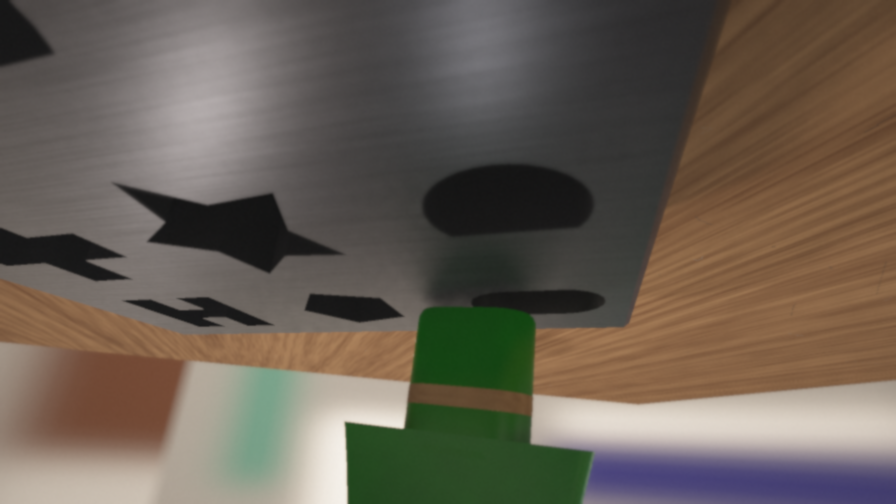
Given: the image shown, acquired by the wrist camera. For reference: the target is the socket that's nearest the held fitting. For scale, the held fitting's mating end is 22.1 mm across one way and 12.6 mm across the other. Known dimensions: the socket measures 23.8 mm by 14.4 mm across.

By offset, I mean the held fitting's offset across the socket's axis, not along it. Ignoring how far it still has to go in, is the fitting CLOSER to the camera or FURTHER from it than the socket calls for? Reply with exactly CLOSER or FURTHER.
FURTHER
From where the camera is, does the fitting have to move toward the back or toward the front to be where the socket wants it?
front
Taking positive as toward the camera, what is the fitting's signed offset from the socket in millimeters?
-2.4 mm
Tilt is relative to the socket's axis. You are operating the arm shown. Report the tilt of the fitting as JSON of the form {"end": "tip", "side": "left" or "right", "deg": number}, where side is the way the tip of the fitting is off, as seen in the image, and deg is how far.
{"end": "tip", "side": "right", "deg": 4}
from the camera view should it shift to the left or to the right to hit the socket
to the right
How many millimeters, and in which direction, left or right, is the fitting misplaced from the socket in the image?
10.8 mm, left
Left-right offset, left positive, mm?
10.8 mm
